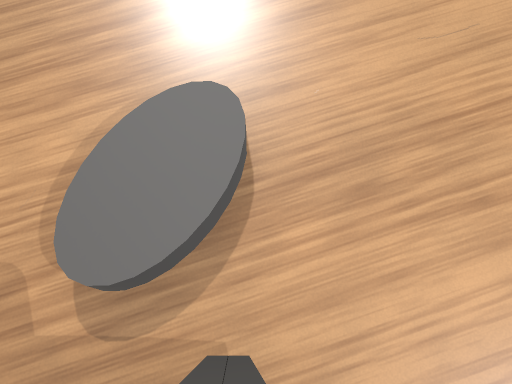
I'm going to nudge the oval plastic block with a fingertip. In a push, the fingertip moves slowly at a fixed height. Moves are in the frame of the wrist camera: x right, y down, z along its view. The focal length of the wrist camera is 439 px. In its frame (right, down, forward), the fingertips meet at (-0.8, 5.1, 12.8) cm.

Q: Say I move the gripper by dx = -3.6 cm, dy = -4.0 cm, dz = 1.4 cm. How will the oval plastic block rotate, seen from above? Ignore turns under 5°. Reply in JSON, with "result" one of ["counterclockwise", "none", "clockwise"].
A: {"result": "clockwise"}

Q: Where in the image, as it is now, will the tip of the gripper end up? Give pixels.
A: (118, 225)

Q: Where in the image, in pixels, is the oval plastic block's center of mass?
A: (158, 183)
